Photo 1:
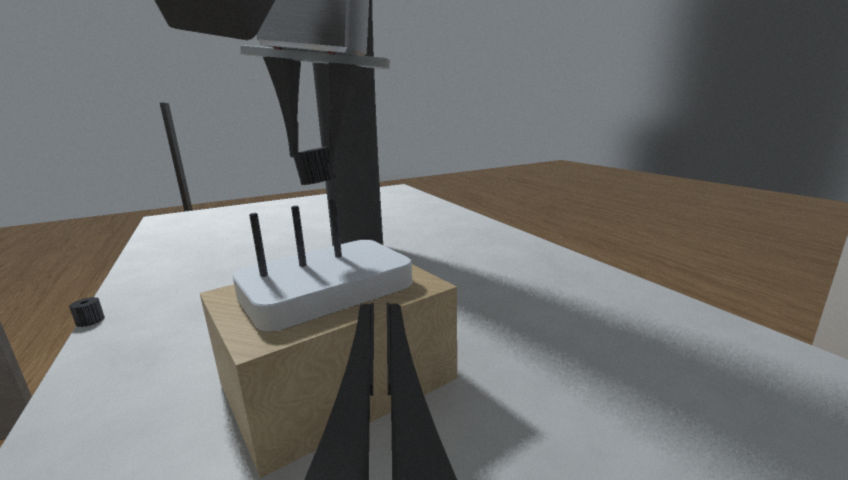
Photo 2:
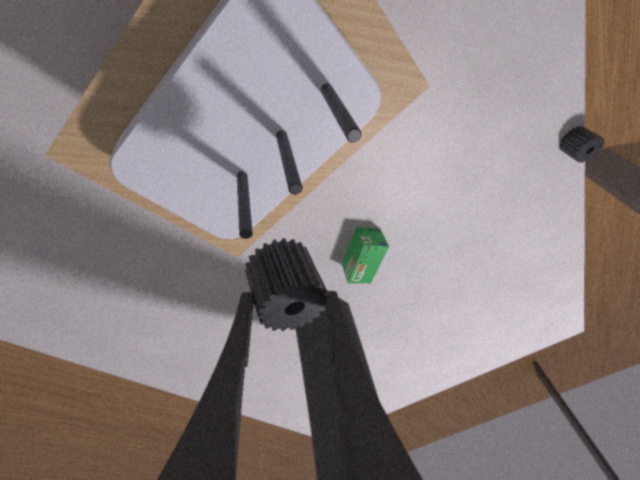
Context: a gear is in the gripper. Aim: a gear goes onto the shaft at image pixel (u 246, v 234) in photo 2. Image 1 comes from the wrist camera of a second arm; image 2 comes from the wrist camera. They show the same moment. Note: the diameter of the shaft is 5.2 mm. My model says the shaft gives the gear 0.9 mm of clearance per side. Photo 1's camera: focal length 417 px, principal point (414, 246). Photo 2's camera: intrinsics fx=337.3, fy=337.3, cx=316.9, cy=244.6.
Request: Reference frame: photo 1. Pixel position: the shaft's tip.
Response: (332, 199)
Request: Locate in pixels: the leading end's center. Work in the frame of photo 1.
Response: (318, 180)
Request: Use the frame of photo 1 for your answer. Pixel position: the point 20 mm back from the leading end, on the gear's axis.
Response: (310, 152)
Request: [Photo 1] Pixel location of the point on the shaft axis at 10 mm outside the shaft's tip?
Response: (330, 185)
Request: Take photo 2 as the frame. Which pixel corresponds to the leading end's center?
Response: (277, 263)
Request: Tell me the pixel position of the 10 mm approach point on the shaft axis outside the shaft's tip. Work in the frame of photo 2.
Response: (247, 253)
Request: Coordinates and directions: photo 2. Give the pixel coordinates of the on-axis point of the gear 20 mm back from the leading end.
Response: (293, 305)
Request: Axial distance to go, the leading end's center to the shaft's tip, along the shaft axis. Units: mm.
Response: 12.4 mm
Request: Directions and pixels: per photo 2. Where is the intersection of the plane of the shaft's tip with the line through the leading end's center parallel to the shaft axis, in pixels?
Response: (274, 240)
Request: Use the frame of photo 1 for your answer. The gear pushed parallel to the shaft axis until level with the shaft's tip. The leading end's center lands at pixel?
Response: (320, 198)
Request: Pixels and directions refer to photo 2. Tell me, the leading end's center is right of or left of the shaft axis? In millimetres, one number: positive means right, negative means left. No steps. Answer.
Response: +10.5
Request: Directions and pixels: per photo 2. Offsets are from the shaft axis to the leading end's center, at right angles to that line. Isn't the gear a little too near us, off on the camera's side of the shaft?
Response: No
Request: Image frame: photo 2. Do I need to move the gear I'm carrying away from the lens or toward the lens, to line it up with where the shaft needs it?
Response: I need to move it toward the lens.
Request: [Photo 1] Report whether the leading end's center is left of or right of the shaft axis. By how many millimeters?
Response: left, 8.0 mm
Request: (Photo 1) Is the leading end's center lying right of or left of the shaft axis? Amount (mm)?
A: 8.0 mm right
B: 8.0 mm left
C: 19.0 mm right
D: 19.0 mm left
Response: B
